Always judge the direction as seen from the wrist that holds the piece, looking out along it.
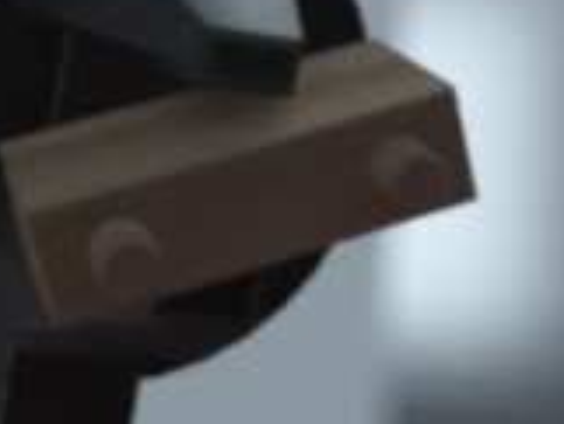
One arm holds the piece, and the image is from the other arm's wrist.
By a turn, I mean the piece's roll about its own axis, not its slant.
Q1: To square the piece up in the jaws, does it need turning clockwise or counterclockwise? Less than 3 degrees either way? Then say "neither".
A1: Counterclockwise
